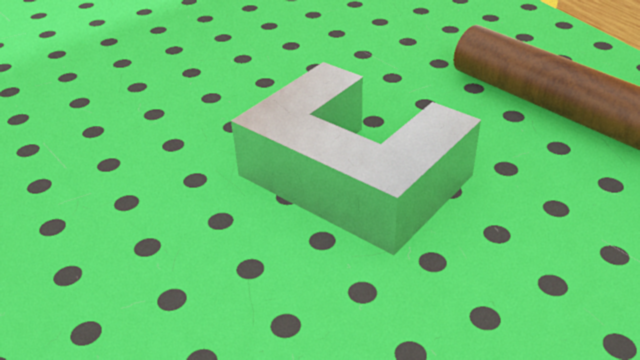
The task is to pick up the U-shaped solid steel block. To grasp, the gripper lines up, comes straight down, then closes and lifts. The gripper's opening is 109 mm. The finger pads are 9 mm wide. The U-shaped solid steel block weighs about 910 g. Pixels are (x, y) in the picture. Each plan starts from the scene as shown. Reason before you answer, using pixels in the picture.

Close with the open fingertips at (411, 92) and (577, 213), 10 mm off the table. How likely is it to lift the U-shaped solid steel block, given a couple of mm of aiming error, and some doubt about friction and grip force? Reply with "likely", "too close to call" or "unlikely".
Way in: clear.
Between the pads: nothing. They close 5 mm to the side of it.
Answer: unlikely

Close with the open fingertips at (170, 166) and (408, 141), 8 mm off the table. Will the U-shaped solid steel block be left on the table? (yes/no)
Way in: a finger hits the U-shaped solid steel block at (433, 106).
Answer: yes

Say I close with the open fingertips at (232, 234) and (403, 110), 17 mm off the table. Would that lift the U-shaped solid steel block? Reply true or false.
Way in: clear.
The fingers overlap it by 13 mm from their tips.
Width at the pads: 23 mm
Once gripped, the pads press on it head-on.
Weight: about 910 g
Center of mass: (348, 153), 16 mm horizontally from the middle of where it's gripped
The pads can hold that.
Answer: true

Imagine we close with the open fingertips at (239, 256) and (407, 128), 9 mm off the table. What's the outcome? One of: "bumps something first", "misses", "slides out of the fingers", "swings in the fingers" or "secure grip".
Way in: clear.
The fingers overlap it by 21 mm from their tips.
Width at the pads: 23 mm
Once gripped, the pads press on it head-on.
Weight: about 910 g
Center of mass: (348, 153), 15 mm horizontally from the middle of where it's gripped
The pads can hold that.
Answer: secure grip

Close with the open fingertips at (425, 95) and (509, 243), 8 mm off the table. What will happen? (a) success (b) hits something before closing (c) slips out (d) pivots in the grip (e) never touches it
Way in: clear.
The fingers overlap it by 22 mm from their tips.
They meet a corner or a slope.
That's too steep for friction to hold.
Answer: c
